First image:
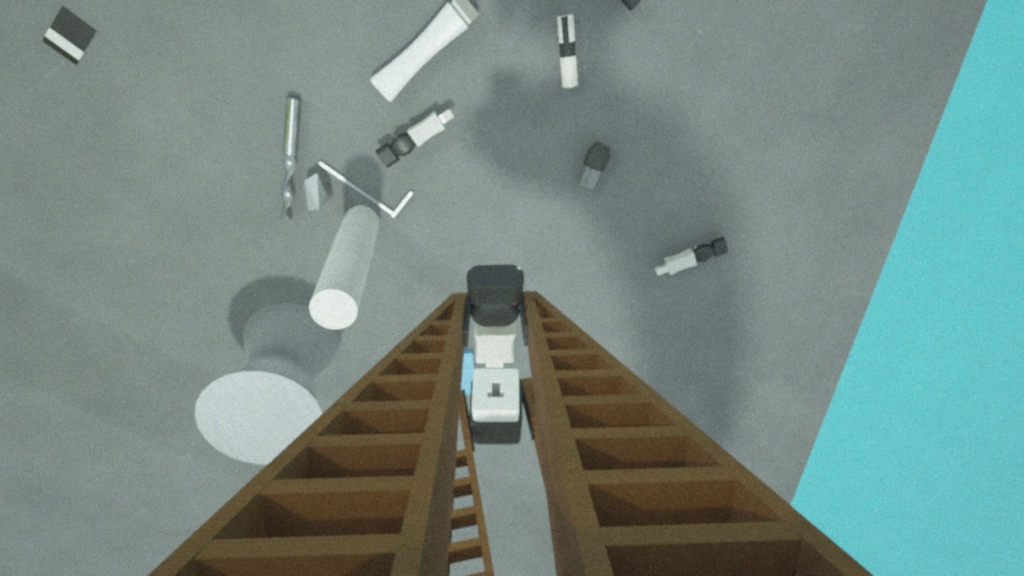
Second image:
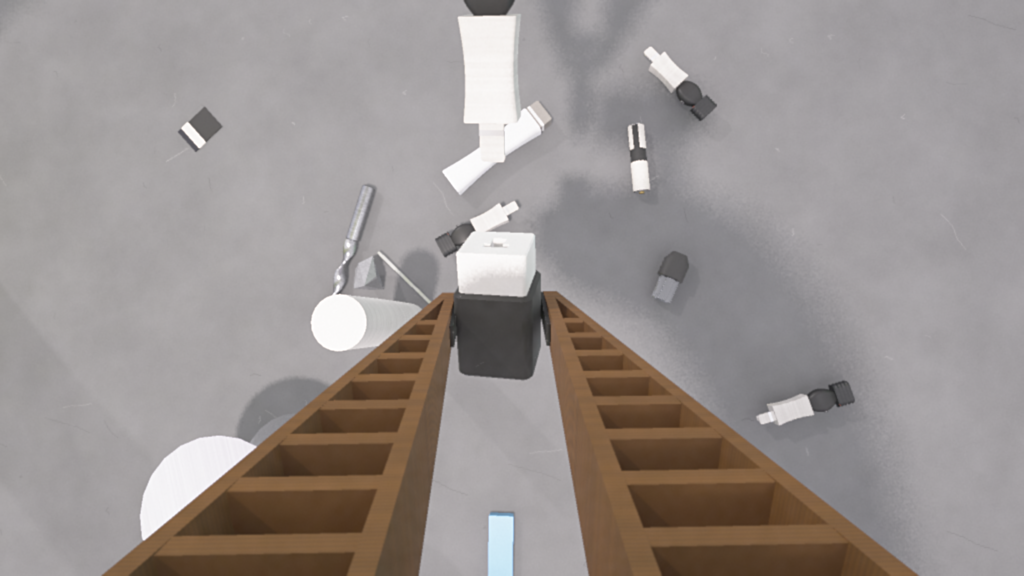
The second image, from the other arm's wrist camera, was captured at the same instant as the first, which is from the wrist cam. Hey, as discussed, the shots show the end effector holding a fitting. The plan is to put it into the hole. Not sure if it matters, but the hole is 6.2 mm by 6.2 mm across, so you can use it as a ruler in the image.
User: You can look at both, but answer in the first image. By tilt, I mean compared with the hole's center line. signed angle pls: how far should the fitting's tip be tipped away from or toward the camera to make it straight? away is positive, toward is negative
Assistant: -4°
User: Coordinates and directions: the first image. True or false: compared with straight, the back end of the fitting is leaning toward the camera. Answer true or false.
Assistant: true
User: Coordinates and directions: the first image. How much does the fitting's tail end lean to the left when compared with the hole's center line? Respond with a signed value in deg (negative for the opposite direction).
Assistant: -1
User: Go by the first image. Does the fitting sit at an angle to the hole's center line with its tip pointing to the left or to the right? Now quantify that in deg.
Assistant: 1° left
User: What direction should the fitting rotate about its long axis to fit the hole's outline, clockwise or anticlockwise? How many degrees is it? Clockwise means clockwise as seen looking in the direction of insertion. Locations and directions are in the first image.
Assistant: 2° clockwise
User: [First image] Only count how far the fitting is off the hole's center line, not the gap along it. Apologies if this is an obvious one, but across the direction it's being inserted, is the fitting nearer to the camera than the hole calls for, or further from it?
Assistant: further
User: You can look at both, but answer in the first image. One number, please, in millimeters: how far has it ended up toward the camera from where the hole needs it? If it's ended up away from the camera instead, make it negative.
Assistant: -2 mm
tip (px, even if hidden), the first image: (494, 360)
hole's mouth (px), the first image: (495, 389)
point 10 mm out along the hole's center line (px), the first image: (495, 378)
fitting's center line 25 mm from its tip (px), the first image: (494, 329)
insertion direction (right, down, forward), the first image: [0.00, 0.55, 0.84]
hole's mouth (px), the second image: (497, 242)
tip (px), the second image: (494, 159)
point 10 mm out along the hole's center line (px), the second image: (495, 204)
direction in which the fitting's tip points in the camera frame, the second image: [0.02, 0.88, 0.48]
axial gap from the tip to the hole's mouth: 21 mm
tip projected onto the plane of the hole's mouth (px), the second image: (497, 240)
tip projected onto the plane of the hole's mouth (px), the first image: (495, 384)
